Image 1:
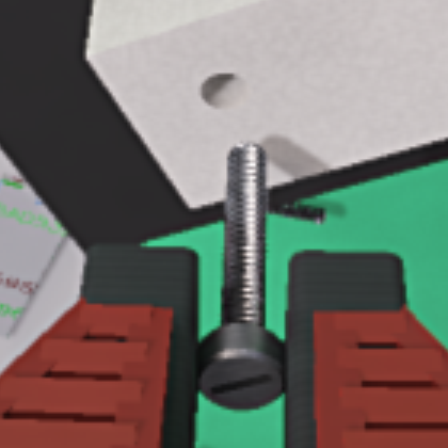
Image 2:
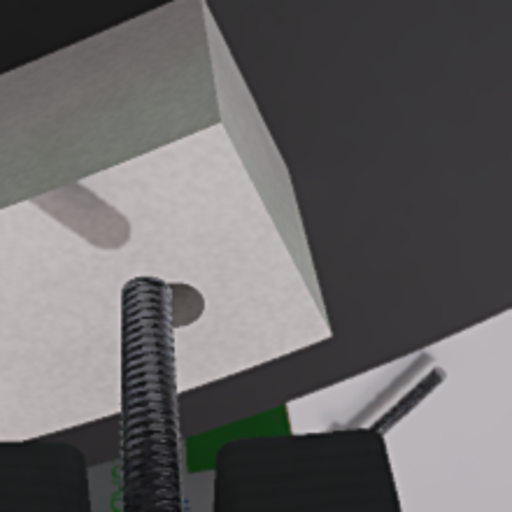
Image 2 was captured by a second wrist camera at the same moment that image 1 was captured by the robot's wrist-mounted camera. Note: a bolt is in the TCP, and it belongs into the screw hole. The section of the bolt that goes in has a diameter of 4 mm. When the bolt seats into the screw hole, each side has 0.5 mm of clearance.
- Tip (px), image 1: x=247, y=156
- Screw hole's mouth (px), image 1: x=225, y=91
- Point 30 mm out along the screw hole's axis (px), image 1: x=216, y=341
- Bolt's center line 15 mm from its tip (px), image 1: x=244, y=260
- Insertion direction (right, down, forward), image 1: [0.02, -0.74, 0.68]
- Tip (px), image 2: x=146, y=291
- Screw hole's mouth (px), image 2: x=174, y=305
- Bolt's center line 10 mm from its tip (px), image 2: x=148, y=390
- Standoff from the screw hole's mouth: 4.1 mm
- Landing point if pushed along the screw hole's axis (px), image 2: x=145, y=260
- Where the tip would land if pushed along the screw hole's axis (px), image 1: x=247, y=126
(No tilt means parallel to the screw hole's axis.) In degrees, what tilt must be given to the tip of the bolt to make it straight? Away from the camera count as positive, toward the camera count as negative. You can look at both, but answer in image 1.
-8°
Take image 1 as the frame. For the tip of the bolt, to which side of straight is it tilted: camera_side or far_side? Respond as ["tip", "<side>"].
["tip", "far_side"]
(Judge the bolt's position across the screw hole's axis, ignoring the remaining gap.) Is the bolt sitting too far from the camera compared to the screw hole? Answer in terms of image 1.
Yes
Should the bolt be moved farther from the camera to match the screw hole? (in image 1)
No
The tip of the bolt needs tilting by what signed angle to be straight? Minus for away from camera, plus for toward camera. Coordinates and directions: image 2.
-8°
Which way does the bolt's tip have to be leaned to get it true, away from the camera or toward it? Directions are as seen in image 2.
Away
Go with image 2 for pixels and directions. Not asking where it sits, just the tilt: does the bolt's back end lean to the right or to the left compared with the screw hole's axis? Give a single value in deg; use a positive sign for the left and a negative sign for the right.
0
